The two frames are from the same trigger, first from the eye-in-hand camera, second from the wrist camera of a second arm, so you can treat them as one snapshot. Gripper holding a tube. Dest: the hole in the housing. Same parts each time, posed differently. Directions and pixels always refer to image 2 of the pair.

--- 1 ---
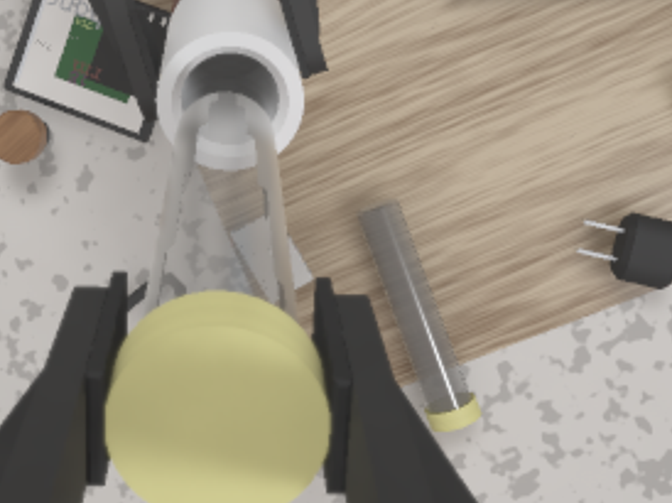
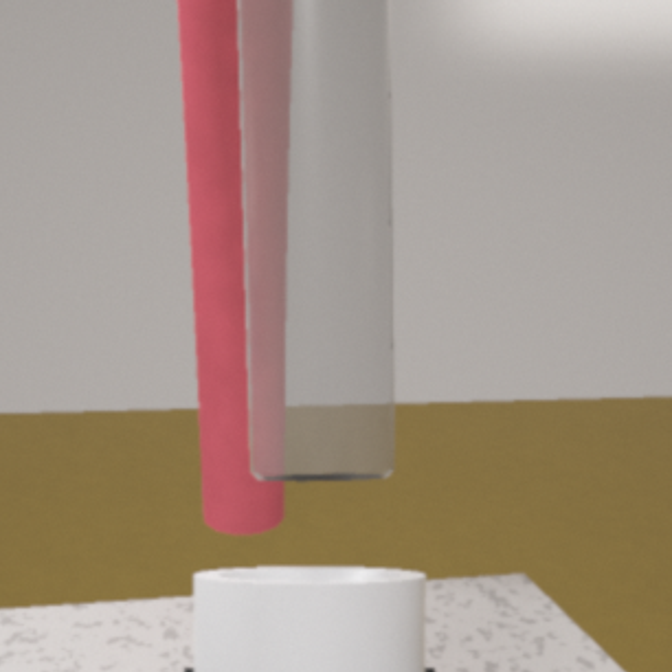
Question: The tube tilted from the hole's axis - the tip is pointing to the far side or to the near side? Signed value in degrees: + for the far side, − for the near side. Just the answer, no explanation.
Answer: 5

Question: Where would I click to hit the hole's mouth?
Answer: (309, 574)

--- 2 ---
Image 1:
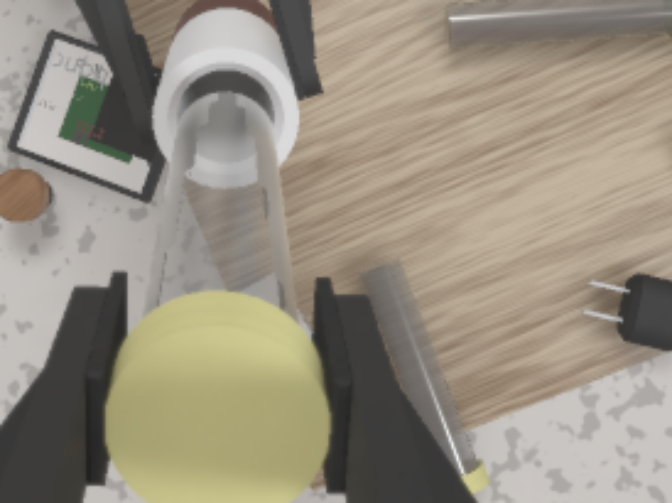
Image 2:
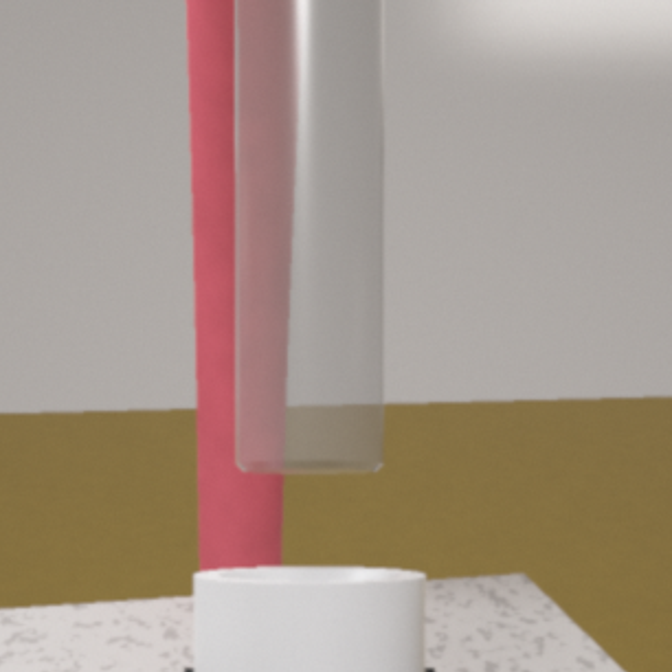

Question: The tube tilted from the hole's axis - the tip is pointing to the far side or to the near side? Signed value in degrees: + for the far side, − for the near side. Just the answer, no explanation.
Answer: 0

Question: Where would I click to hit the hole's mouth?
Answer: (309, 574)

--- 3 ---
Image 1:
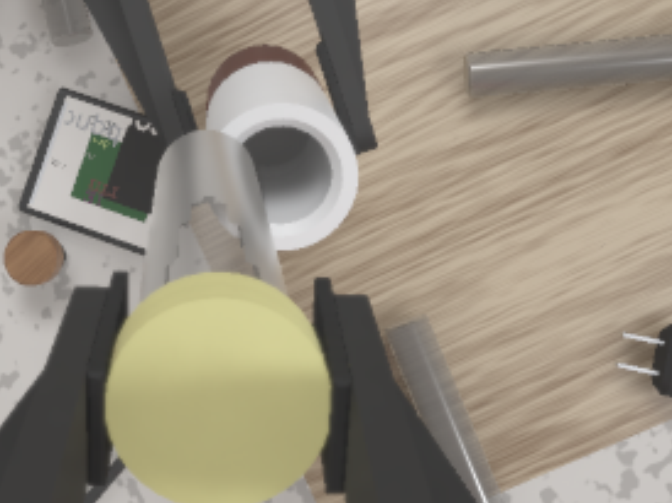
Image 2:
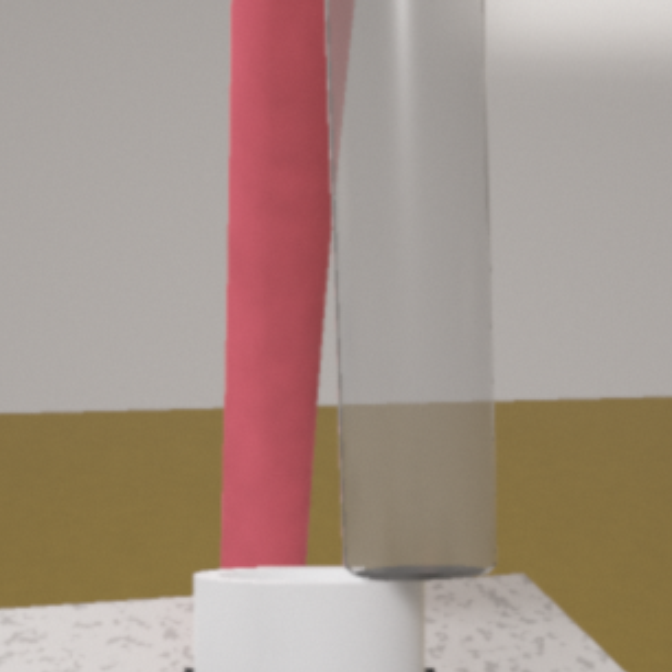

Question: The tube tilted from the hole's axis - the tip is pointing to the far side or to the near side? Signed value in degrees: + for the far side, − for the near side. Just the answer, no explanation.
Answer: 3

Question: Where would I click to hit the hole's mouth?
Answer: (309, 574)
